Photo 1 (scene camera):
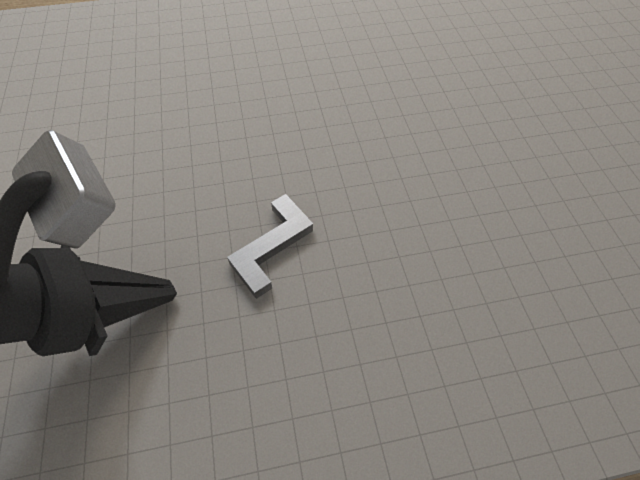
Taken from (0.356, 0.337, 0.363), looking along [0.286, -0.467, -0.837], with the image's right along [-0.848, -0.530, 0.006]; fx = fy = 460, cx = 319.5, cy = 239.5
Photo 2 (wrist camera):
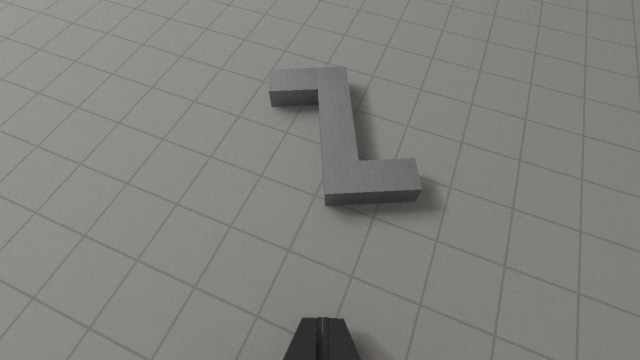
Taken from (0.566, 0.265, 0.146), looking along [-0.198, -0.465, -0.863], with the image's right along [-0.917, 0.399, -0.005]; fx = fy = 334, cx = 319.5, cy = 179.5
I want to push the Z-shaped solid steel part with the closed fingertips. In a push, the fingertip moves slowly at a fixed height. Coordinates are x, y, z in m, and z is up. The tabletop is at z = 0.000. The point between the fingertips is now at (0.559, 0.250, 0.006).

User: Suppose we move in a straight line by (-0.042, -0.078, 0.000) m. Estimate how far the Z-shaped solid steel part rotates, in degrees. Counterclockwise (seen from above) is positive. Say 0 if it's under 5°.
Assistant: 0

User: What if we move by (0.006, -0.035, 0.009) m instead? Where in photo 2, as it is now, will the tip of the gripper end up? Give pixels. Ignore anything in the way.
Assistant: (274, 243)

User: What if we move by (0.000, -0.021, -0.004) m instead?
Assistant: (302, 276)
